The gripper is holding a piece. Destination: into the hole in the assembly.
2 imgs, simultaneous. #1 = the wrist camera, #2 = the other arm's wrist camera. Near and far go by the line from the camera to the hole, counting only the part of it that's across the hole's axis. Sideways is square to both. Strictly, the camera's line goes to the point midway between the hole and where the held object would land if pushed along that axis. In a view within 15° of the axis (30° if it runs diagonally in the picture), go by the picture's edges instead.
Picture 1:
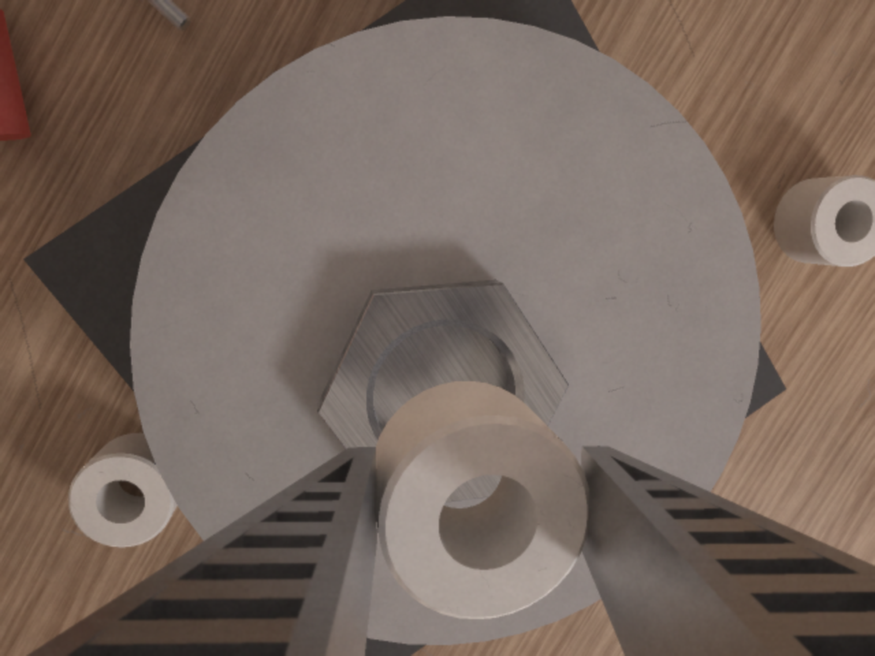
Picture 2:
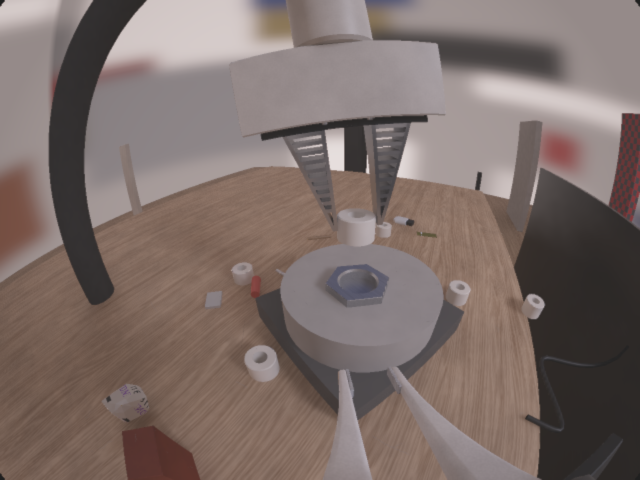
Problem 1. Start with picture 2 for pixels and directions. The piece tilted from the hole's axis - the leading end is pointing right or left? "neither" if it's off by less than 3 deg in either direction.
neither
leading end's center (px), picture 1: (462, 468)
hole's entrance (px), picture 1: (446, 398)
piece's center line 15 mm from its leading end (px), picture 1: (478, 501)
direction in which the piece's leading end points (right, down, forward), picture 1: [-0.15, -0.17, 0.98]
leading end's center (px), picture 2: (355, 237)
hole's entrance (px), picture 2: (358, 280)
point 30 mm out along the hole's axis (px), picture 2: (359, 255)
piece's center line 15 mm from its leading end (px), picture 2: (356, 222)
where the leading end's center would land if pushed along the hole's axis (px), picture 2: (353, 280)
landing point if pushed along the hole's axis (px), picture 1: (428, 398)
